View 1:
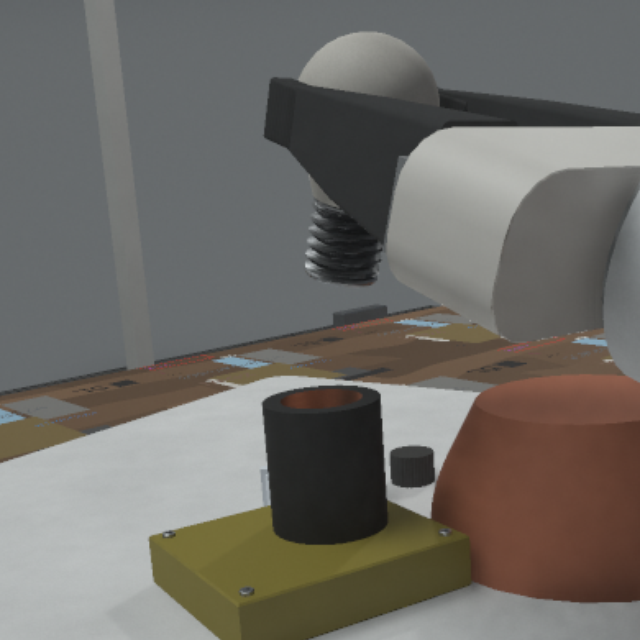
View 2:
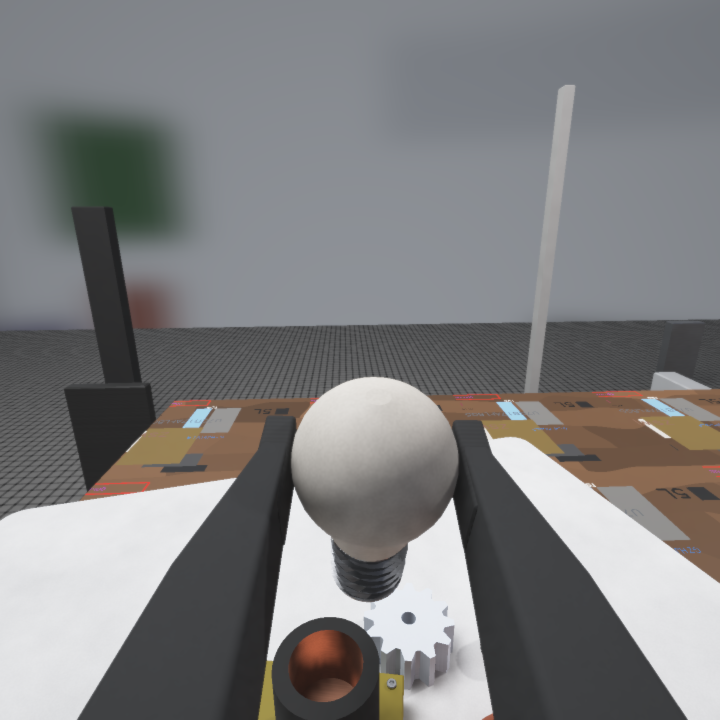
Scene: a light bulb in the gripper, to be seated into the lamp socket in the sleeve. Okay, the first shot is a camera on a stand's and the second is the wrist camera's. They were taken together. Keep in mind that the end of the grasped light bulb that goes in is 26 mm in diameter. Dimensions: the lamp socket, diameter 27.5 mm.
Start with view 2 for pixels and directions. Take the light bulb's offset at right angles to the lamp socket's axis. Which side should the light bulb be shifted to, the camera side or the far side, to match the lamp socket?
The camera side, 4.0 mm.

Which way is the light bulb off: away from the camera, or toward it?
away

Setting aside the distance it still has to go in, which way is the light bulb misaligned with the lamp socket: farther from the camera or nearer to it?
Farther

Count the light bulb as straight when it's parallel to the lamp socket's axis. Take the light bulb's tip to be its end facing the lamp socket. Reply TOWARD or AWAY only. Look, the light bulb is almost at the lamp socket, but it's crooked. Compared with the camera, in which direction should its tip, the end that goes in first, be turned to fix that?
TOWARD

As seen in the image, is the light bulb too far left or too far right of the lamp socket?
Too far right
